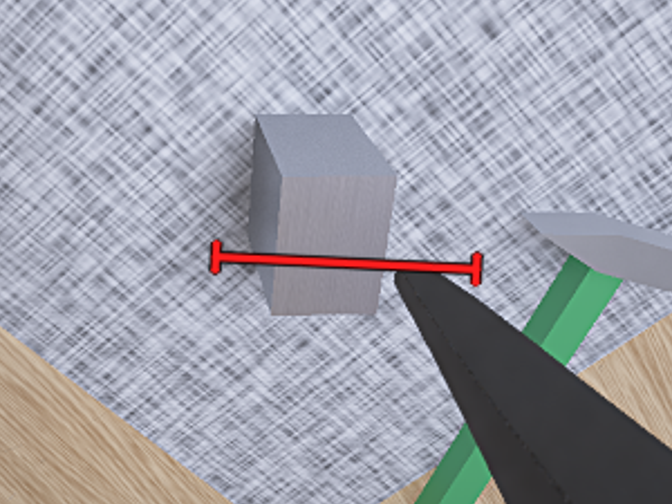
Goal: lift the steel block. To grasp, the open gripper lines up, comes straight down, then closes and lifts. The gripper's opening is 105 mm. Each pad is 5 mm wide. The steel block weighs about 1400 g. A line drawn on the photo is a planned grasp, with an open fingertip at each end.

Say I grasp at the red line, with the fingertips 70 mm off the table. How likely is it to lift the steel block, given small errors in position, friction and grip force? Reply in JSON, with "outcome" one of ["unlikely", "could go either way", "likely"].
{"outcome": "unlikely"}
